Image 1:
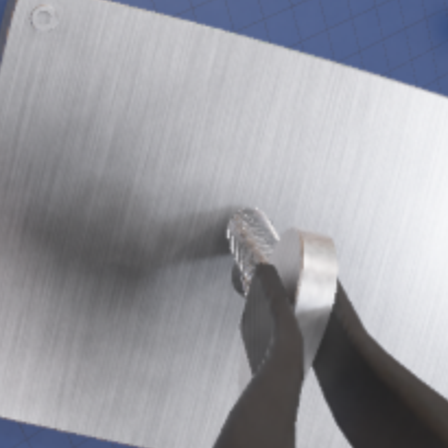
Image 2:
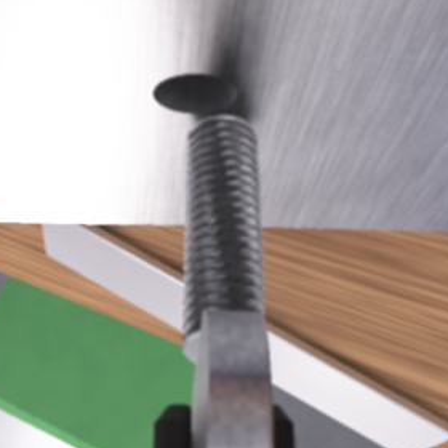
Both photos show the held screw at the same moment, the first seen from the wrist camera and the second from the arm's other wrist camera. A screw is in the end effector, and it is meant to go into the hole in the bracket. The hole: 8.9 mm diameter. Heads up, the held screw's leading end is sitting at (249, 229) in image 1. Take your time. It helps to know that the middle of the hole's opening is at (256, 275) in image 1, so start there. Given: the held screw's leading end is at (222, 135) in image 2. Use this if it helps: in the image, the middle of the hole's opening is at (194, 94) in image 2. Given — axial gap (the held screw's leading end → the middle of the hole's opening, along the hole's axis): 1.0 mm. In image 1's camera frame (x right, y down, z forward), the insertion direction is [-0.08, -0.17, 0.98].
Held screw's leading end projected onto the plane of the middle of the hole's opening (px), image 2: (222, 127)
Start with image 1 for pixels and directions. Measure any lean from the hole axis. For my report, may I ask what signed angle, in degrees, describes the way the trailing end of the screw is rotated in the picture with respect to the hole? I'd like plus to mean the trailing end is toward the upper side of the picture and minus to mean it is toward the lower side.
-14°
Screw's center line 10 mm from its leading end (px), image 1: (258, 251)
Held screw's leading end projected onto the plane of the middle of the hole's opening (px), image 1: (248, 228)
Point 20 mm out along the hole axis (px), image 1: (282, 298)
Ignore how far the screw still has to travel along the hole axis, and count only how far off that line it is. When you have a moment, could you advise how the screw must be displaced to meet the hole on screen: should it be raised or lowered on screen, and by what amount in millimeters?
Lowered, 8.1 mm
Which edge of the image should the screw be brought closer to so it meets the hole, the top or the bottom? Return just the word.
bottom
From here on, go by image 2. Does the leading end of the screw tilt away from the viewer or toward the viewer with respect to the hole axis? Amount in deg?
Away, 14°
